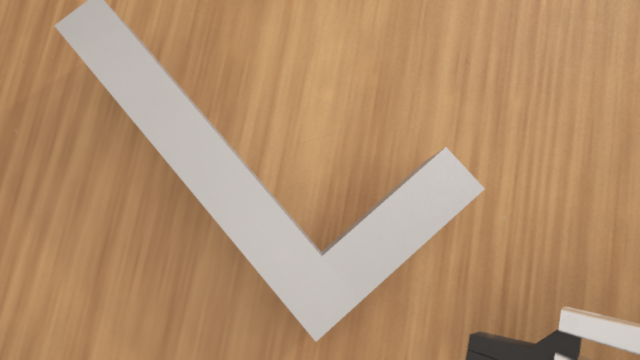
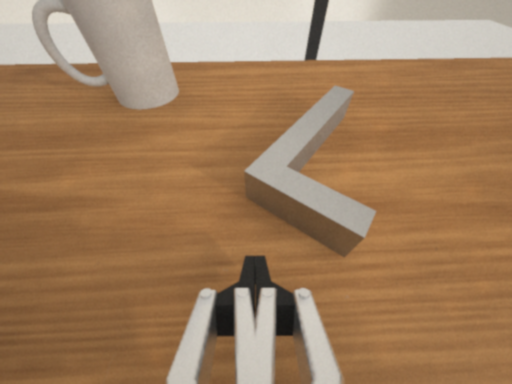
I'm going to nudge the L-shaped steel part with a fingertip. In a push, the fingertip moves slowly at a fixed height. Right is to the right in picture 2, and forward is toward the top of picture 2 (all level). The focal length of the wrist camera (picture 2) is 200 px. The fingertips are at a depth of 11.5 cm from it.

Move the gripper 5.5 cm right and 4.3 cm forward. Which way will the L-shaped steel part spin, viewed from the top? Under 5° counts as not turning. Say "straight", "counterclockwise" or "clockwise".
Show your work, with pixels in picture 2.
The push goes from (255, 267) to (332, 205).
In picture 2, it goes mostly right.
The center of mass is at (308, 154).
The push's line passes below the center of mass.
Pushing right, below the center of mass, turns it counterclockwise.
Answer: counterclockwise

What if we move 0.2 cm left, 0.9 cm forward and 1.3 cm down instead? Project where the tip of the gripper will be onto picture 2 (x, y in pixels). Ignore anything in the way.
(252, 259)

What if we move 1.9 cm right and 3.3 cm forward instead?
(283, 218)
